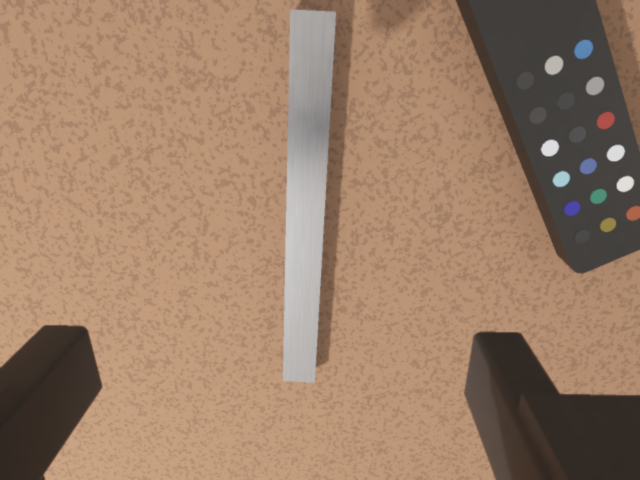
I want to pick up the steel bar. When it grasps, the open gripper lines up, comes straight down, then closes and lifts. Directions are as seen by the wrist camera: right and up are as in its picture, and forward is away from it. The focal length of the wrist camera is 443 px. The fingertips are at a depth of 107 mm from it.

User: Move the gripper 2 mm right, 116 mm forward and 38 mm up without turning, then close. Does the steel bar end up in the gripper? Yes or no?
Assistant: Yes

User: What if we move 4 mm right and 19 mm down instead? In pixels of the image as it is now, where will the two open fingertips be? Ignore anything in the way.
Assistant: (114, 430) and (480, 438)

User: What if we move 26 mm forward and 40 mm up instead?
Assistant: (142, 200) and (437, 202)

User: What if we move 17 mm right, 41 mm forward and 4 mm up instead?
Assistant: (208, 312) and (475, 315)

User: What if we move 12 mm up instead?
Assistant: (99, 305) and (466, 310)
